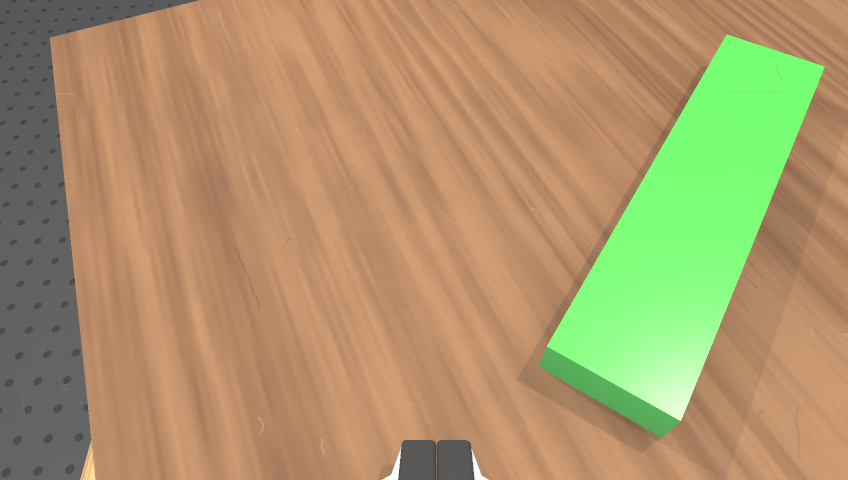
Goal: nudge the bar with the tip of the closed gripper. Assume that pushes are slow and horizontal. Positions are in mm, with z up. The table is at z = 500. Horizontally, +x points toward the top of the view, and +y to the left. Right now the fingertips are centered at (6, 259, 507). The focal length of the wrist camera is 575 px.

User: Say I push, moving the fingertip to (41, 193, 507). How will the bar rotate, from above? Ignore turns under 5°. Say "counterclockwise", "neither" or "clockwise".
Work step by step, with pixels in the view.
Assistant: The push goes from (436, 463) to (658, 338).
In the view, it goes mostly right.
The center of mass is at (700, 197).
The push's line passes below the center of mass.
Pushing right, below the center of mass, turns it counterclockwise.
Answer: counterclockwise
